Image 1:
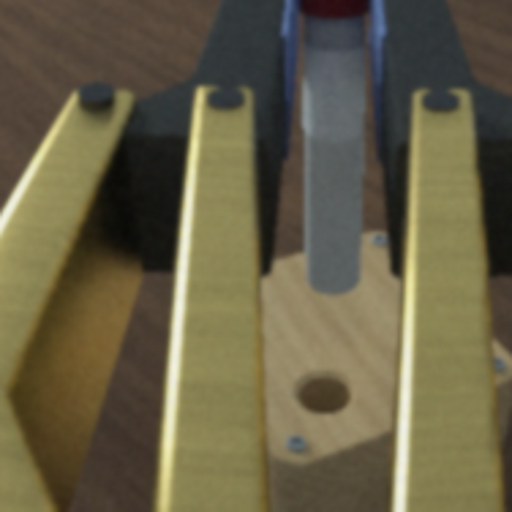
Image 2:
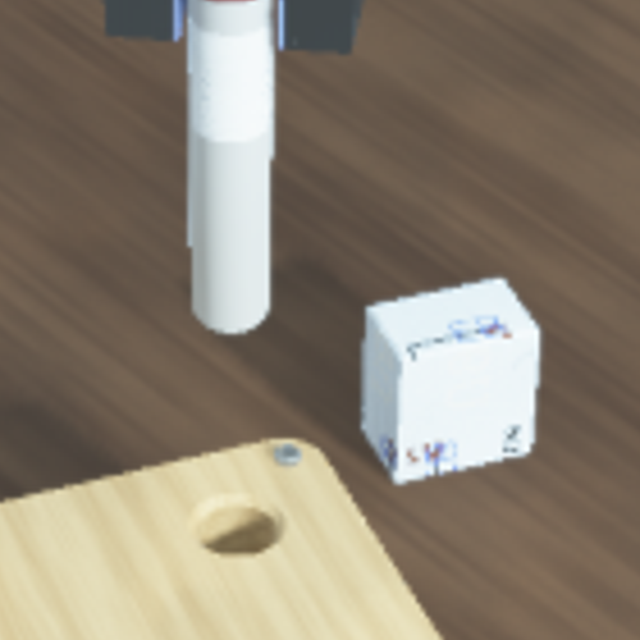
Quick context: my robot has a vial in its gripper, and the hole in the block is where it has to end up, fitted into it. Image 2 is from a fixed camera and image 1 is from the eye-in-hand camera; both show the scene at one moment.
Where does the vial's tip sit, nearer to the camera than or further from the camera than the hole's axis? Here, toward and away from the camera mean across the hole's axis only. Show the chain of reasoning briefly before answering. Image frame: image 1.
Image 1: tip at [333, 281], hole at [324, 392]
Image 2: tip at [230, 309], hole at [237, 524]
Let g be the gap along the axis, d the offset away from image 1's camera, and s the offset to the right in image 1
s ≈ 1.5 mm
In image 1 it looks 22.4 mm out along the axis: 0.67 g + 0.74 d = 22.4
In image 2 it looks 29.7 mm out along the axis: 0.77 g - 0.64 d + 0.07 s = 29.7
Solving: g = 36.3 mm, d = -2.6 mm
Answer: Nearer
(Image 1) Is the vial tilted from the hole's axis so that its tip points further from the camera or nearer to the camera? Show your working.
If it were straight, the vial would be seen about 49° from end-on
It's seen about 55° from end-on
Its tail end leans 55 - 49 = 6° further from the camera, so its tip points nearer to the camera
Answer: Nearer
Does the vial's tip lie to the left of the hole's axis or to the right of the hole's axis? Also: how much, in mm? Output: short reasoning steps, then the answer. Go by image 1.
Tip at [333, 281], hole at [324, 392]
Gap along the axis ≈ 36.4 mm
Pushed straight in, it lands at [331, 400]
Its miss has a component of 7.0 px to the right
Scale that way ≈ 4.58 px/mm
Offset = 7.0 / 4.58 = 1.5 mm
Answer: Right, 1.5 mm
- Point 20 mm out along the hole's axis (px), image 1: [325, 330]
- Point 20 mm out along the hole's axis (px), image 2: [238, 415]
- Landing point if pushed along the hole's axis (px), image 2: [228, 512]
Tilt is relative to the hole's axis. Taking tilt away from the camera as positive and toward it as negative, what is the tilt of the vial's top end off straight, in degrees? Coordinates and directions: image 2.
-6°
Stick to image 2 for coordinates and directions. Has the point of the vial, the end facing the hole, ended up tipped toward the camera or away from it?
Away from it
